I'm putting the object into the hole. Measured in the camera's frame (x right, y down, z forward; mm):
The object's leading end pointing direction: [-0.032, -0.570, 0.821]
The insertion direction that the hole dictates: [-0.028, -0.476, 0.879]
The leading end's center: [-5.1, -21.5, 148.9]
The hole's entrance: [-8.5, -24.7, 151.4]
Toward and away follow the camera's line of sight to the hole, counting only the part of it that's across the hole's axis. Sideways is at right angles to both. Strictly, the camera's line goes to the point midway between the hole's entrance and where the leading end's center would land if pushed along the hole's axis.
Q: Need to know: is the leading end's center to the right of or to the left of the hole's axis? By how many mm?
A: Right, 3.3 mm
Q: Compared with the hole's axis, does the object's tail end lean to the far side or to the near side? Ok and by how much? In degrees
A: Far side, 6 degrees
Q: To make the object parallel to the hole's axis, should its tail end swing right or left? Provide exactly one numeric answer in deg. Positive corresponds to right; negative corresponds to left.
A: -1
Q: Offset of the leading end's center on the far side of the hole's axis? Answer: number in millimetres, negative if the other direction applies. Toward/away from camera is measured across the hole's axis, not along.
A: 1.4
